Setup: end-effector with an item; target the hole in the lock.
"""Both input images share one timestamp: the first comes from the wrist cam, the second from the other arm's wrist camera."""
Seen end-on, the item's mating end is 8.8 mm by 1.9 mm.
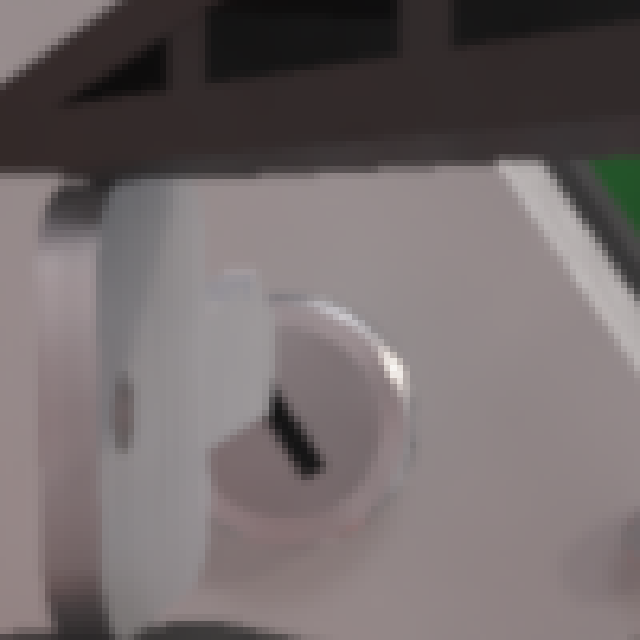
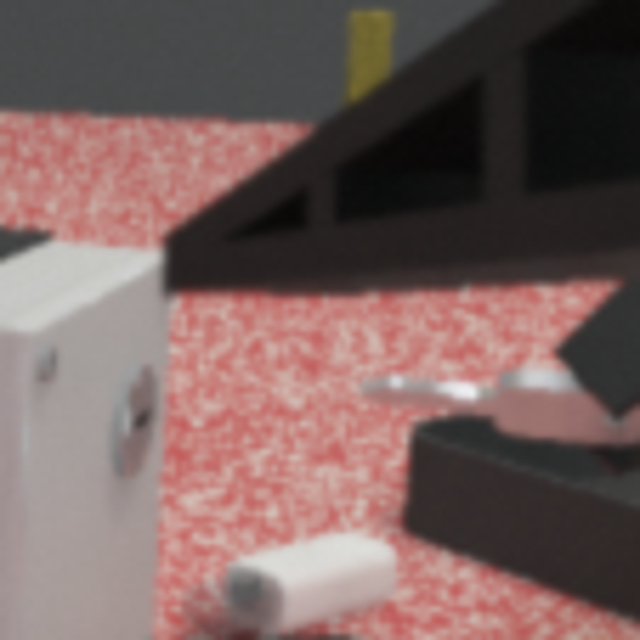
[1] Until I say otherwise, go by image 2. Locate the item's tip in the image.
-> (359, 387)
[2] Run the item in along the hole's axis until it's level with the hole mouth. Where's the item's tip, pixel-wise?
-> (138, 363)
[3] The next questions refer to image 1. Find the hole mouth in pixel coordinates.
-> (282, 422)
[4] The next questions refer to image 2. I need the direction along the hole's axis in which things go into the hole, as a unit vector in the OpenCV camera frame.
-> [-0.95, -0.10, 0.30]
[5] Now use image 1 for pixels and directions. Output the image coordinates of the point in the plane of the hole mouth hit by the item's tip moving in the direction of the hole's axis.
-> (370, 309)
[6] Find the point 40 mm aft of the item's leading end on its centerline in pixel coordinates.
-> (83, 417)
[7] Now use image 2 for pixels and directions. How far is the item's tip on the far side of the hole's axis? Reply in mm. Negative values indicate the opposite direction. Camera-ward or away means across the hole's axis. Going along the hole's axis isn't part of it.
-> -6
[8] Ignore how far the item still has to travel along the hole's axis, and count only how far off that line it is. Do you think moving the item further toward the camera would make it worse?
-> Yes
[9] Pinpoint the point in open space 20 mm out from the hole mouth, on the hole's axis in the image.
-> (262, 434)
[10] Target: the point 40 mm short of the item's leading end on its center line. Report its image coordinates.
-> (629, 413)
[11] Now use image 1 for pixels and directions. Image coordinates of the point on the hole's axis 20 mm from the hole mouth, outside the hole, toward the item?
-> (218, 448)
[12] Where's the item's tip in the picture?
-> (261, 336)
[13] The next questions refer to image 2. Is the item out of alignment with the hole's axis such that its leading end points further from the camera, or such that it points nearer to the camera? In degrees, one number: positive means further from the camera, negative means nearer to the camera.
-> -2
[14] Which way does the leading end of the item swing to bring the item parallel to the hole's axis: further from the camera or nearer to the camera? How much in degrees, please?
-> further, 2°
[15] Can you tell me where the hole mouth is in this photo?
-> (141, 420)
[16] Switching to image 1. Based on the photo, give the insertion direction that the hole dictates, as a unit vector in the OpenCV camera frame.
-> [0.40, -0.03, 0.92]
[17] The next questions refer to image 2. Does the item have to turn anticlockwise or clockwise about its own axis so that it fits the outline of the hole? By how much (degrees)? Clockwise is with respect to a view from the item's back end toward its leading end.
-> anticlockwise, 33°
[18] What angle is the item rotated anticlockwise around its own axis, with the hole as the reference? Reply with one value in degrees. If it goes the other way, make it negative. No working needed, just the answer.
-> -33
